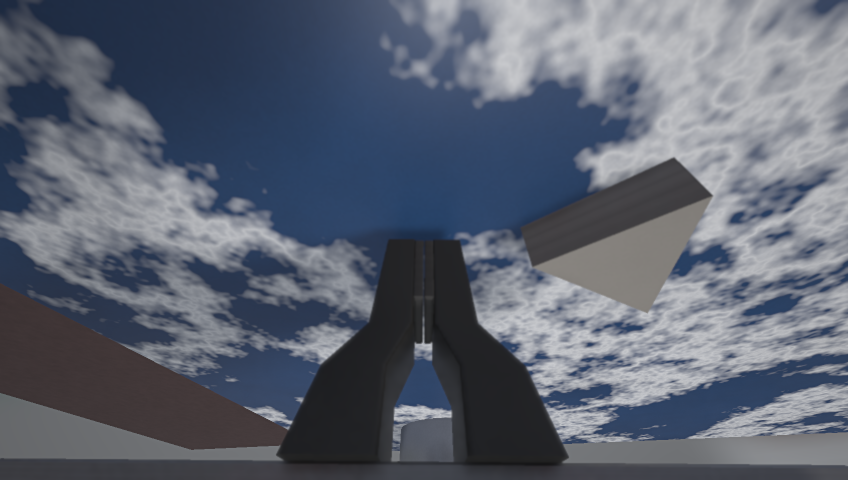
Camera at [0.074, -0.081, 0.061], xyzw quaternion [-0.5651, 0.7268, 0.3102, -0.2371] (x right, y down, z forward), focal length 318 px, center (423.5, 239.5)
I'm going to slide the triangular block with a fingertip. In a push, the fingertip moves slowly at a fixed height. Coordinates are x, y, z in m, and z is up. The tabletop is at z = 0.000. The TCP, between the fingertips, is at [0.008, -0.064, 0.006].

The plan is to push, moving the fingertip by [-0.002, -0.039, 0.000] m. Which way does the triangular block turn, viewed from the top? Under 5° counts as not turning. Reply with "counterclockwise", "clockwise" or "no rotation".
clockwise

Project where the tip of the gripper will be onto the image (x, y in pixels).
[571, 248]

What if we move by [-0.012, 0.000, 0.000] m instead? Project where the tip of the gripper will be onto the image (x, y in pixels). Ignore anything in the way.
[433, 290]

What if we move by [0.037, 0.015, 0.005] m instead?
[302, 179]
